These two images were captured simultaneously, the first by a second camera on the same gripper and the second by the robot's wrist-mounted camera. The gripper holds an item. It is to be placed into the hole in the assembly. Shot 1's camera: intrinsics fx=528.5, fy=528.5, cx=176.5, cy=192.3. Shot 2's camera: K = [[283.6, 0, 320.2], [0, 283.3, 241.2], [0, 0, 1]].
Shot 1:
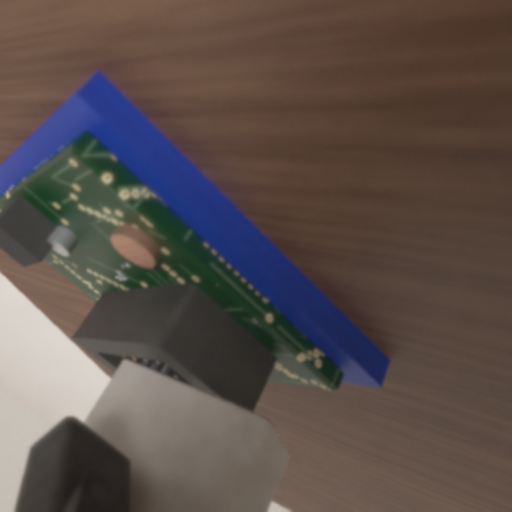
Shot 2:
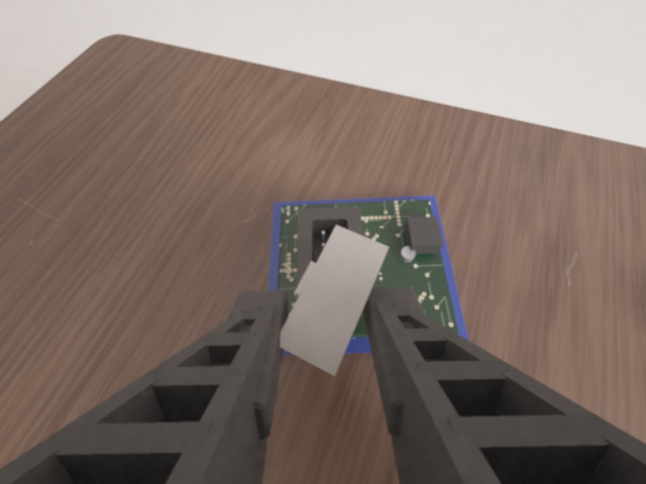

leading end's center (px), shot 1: (202, 403)
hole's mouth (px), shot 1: (149, 375)
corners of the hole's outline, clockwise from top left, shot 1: (95, 352), (162, 360), (214, 403), (139, 386)
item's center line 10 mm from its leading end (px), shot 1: (165, 474)
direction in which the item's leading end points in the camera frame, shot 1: [0.50, -0.70, 0.52]
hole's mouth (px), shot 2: (330, 255)
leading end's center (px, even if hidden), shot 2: (333, 314)
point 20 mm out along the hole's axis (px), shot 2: (329, 221)
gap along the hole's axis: 2.6 mm
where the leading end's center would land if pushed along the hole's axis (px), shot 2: (333, 316)
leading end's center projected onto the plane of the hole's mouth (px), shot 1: (211, 386)
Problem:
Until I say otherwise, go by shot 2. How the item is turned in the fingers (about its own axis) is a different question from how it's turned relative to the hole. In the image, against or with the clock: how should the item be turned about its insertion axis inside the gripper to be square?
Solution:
against the clock
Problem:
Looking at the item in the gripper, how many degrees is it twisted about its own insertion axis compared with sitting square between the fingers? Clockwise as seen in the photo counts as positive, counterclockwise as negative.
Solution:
27°
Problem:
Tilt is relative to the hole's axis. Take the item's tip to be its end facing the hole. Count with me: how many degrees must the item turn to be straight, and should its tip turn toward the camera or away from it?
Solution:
2 degrees, toward the camera.
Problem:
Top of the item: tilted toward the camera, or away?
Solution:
Toward
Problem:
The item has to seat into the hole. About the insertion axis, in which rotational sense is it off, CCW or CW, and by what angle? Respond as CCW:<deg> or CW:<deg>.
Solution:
CW:27
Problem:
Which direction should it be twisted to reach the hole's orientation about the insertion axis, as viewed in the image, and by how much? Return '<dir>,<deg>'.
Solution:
counterclockwise,27
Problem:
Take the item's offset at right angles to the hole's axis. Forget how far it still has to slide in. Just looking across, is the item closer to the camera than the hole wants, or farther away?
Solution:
closer
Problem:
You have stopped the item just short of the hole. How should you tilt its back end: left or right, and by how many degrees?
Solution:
Left, 2°
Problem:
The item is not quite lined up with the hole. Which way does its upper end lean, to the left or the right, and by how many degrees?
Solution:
To the right, 2°
